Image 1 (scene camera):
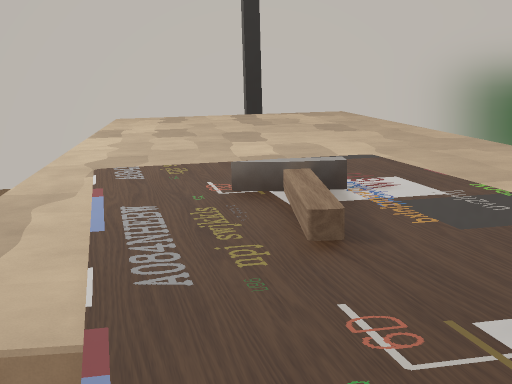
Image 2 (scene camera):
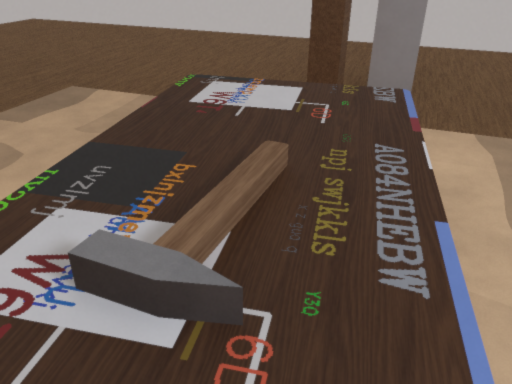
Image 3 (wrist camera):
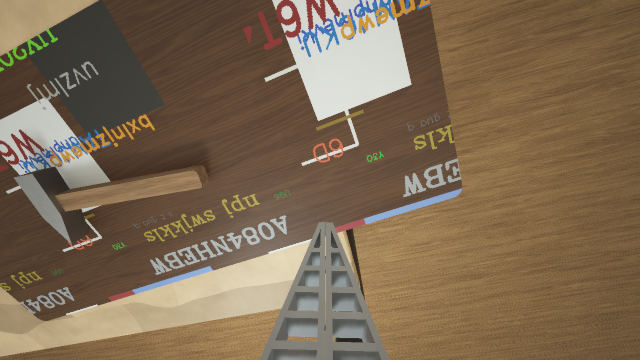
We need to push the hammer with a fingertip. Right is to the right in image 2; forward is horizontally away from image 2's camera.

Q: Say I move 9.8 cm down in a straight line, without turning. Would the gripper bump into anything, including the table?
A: No.
